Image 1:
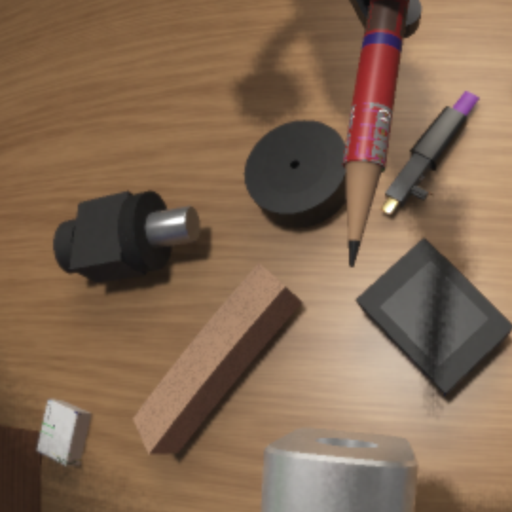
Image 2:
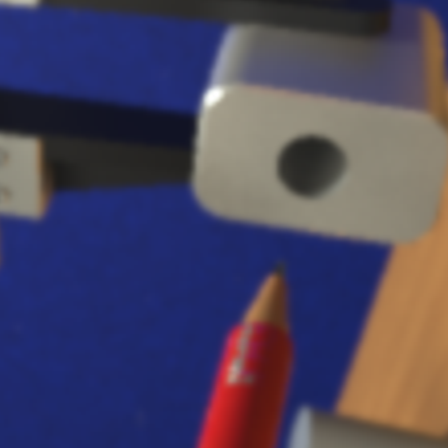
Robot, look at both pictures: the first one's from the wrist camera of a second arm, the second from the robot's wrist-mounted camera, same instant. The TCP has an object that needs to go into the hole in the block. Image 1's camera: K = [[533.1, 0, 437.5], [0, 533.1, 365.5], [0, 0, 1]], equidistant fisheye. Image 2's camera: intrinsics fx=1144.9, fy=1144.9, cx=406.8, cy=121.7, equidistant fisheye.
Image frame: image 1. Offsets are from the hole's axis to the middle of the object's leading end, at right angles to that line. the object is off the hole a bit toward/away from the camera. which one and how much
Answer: toward, 2.7 mm

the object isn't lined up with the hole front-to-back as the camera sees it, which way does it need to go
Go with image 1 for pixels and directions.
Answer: back, away from the camera

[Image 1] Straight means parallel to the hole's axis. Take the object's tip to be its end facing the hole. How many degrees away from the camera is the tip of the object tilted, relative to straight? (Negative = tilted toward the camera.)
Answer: 3°

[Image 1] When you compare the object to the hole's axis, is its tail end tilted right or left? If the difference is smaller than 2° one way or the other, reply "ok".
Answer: ok

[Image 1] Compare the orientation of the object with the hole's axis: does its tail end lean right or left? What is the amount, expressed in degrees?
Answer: left, 1°

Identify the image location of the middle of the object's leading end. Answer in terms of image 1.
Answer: [351, 266]

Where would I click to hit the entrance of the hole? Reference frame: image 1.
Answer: [346, 442]

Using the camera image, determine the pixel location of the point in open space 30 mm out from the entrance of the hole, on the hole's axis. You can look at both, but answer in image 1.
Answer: [363, 277]

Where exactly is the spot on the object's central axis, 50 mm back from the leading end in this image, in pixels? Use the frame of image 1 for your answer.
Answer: [385, 27]

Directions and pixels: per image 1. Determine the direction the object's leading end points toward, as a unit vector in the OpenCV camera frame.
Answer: [-0.09, 1.00, 0.02]

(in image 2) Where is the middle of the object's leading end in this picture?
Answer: [281, 263]

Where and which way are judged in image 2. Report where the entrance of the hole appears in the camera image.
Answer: [312, 167]

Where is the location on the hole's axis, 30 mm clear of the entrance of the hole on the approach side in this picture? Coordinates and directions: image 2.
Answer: [301, 274]

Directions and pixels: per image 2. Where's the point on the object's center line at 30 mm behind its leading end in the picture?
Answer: [247, 407]

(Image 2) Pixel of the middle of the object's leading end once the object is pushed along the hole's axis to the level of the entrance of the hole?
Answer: [296, 153]

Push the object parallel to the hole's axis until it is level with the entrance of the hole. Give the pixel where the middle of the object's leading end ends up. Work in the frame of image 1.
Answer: [333, 443]

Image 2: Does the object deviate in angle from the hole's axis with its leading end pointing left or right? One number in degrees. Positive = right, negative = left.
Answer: 4

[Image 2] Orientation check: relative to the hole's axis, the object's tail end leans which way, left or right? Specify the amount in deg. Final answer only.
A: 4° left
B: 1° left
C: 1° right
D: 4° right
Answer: A
